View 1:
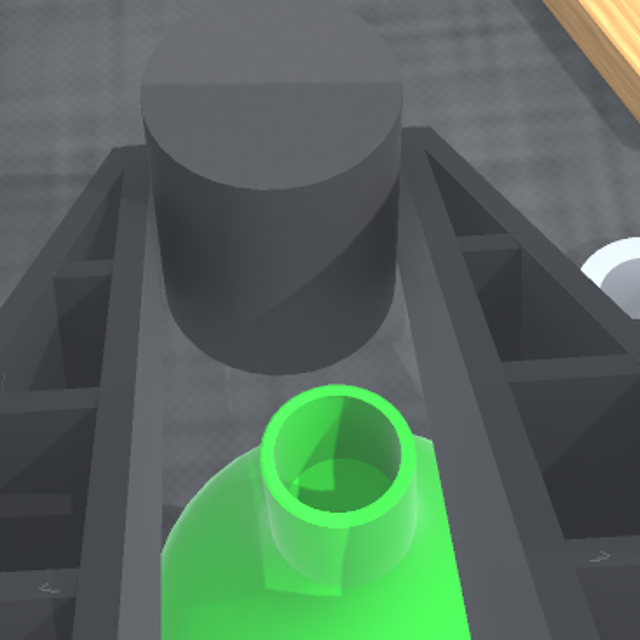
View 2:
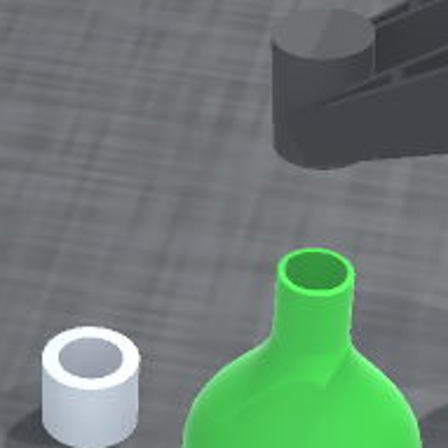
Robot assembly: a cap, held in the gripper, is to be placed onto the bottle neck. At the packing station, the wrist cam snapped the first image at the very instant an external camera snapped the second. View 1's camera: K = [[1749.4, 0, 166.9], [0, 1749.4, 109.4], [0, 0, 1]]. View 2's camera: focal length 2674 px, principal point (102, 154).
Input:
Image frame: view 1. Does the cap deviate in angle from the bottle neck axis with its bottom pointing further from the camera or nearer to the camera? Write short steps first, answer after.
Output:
Bottom at (279, 279)
20 mm back along its center line: (272, 132)
If it were straight, that would be at (263, 148)
The difference has a component of 15.2 px further from the camera
At about 10.25 px/mm, that's 15.2 / 10.25 = 1.5 mm
Its rear end leans asin(1.5 / 20) = 4° that way, so its bottom points nearer to the camera
Final answer: Nearer
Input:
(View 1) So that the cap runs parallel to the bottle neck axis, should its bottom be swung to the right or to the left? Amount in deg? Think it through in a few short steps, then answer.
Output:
Bottom at (279, 279)
20 mm back along its center line: (272, 132)
If it were straight, that would be at (263, 148)
The difference has a component of 11.2 px to the right
At about 12.66 px/mm, that's 11.2 / 12.66 = 0.9 mm
Its rear end leans asin(0.9 / 20) = 3° that way, so its bottom points to the left
Final answer: Right, 3 degrees
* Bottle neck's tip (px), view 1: (337, 452)
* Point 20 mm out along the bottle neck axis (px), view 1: (328, 360)
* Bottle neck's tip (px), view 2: (315, 271)
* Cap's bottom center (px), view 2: (323, 143)
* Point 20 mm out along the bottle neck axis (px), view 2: (322, 194)
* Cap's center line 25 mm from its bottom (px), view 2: (323, 34)
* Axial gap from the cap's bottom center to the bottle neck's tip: 35.3 mm
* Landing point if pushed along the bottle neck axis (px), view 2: (313, 281)
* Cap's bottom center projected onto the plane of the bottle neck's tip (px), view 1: (301, 455)
